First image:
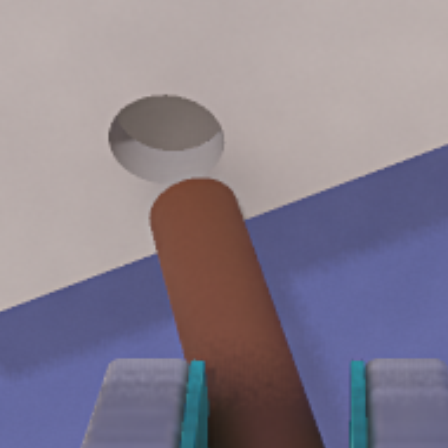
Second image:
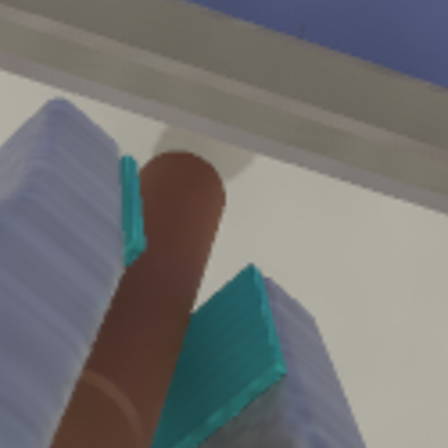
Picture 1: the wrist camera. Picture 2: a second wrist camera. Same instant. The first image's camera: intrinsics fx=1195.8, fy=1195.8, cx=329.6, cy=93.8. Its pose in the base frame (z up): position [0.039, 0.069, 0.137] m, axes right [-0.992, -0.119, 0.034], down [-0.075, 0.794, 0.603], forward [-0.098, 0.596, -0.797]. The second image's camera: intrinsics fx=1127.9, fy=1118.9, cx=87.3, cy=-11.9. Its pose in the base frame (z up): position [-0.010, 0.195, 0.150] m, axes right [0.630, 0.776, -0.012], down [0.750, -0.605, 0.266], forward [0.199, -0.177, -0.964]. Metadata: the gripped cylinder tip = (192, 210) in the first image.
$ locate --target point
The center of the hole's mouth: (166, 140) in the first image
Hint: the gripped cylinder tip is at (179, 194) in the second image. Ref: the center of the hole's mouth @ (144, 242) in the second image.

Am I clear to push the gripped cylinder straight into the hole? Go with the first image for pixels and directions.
Not yet. Tilt the gripped cylinder's rear end 14.3° to the left and 3.5° away from the viewer, pivoting on its tip. Shift the gripped cylinder 3.8 mm to the left and 7.7 mm toward the viewer. Then slide it straight in.
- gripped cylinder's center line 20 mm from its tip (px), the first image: (230, 330)
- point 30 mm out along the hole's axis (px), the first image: (143, 338)
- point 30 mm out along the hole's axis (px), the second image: (155, 397)
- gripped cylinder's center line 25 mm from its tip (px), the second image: (145, 269)
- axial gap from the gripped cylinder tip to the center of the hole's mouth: 3.0 mm
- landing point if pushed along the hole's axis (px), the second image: (178, 183)
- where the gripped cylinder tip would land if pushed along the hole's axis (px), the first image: (194, 193)
